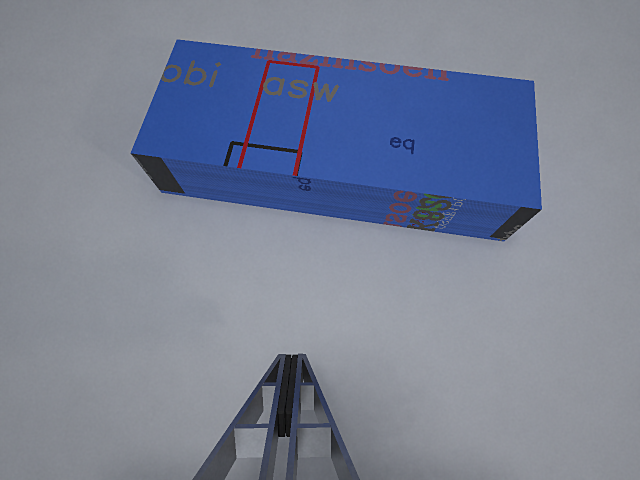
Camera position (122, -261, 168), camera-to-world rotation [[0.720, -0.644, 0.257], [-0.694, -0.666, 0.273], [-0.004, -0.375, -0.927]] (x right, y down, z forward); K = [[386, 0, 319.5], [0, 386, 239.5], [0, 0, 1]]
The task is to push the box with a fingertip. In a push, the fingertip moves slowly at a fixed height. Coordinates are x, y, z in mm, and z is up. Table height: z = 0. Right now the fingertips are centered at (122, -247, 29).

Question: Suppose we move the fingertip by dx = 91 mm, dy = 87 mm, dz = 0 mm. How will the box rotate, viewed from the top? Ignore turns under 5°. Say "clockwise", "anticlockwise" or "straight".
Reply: clockwise

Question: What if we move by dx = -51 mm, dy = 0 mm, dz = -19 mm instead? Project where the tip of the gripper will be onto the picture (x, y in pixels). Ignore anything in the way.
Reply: (189, 473)

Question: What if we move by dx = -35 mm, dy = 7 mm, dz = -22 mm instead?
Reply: (215, 421)

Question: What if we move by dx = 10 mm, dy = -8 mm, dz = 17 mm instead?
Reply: (332, 355)

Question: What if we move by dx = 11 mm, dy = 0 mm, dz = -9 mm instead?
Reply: (315, 345)
